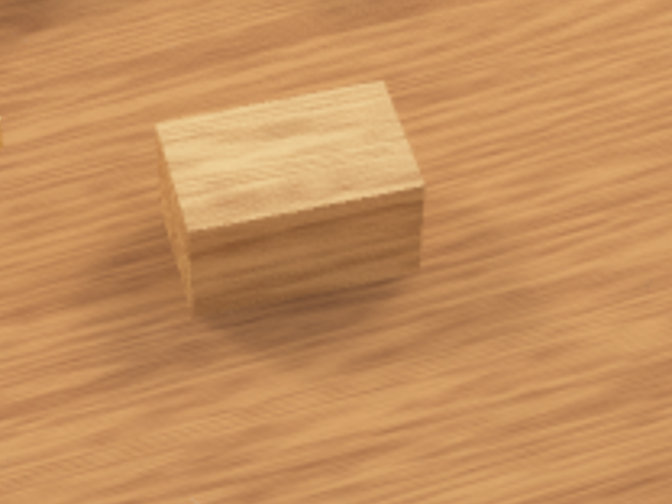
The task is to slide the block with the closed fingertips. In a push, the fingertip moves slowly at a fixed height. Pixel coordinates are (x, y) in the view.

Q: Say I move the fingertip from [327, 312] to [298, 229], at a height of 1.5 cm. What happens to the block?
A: It slides along with almost no turn.
